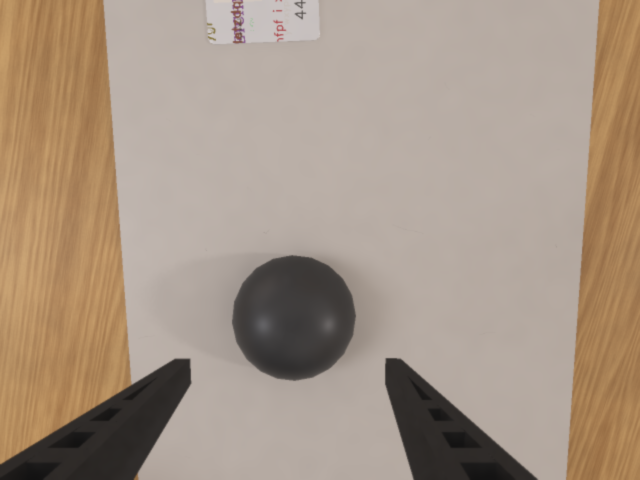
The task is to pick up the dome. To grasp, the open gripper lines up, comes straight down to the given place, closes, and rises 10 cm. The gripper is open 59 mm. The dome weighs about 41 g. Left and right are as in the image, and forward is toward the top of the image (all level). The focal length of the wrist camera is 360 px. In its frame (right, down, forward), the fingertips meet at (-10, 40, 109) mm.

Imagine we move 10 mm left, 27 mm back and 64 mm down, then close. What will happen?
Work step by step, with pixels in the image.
Open fingertips: (219, 361) and (339, 361)
Their height above the table: 16 mm
Way in: a finger hits the dome at (340, 354).
Answer: A finger hits the dome on the way in.

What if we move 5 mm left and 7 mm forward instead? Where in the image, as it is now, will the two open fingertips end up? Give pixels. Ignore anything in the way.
(171, 348) and (367, 348)

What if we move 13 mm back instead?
(192, 411) and (384, 411)

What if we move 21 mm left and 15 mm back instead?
(124, 416) and (316, 416)

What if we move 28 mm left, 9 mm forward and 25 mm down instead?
(139, 315) and (298, 315)

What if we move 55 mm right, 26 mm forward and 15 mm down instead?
(367, 277) and (541, 276)

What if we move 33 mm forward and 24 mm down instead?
(211, 251) and (375, 251)
